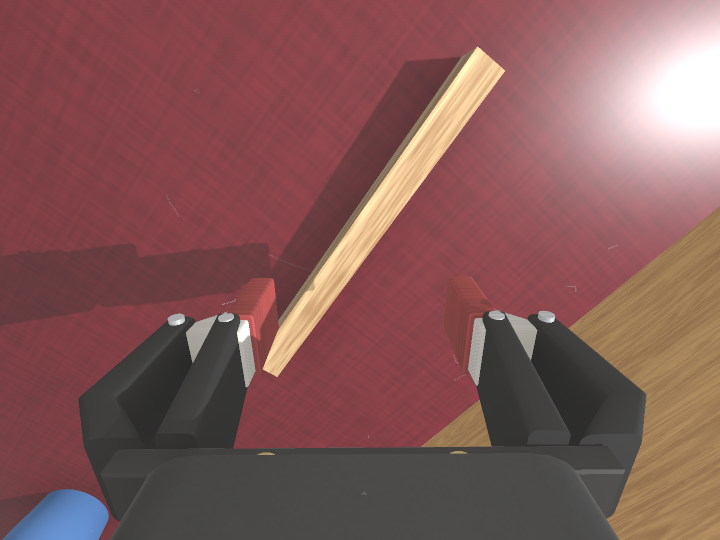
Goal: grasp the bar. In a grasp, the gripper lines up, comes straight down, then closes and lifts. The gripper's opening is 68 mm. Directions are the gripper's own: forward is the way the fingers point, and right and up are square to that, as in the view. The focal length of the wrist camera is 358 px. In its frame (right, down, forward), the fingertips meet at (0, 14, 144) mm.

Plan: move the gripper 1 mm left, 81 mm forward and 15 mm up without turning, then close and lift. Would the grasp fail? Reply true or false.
false

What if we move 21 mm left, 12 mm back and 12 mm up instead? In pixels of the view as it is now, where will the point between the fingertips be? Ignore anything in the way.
(302, 289)

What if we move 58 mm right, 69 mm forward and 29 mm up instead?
(466, 198)
